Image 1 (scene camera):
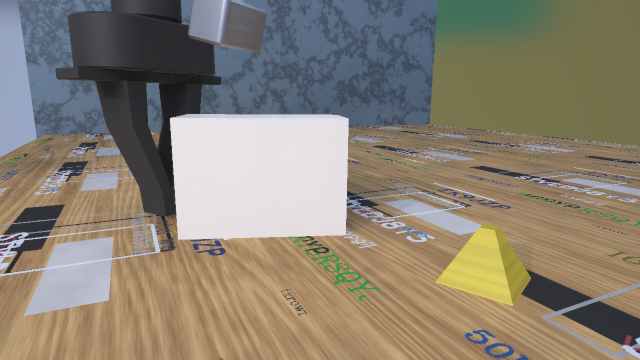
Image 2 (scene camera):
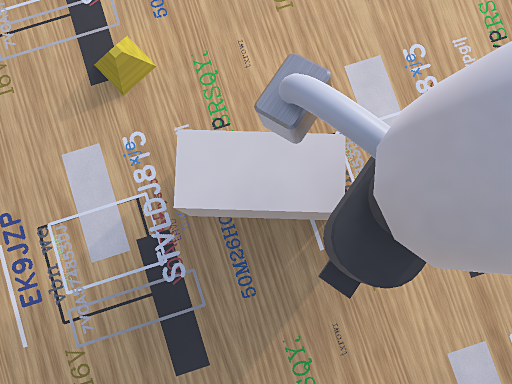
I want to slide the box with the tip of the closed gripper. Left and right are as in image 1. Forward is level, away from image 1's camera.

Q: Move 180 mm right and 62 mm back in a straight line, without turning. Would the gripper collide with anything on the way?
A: Yes
